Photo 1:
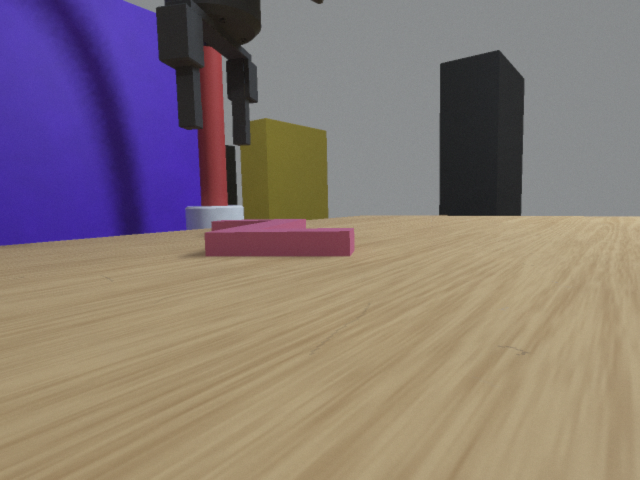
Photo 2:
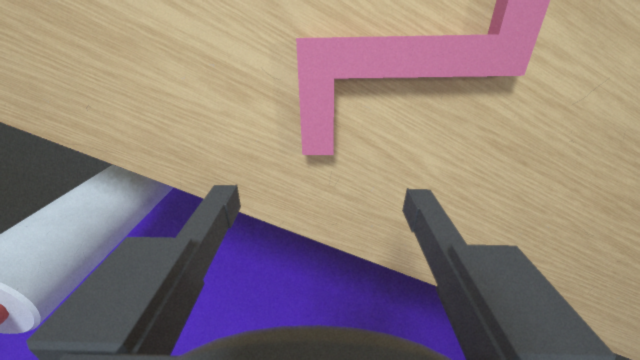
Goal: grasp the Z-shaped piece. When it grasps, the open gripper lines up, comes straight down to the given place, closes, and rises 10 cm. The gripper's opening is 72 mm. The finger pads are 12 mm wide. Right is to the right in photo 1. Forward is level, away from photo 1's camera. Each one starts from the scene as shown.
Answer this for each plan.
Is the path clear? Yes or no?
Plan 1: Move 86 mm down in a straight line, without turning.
No
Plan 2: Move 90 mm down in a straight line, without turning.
No
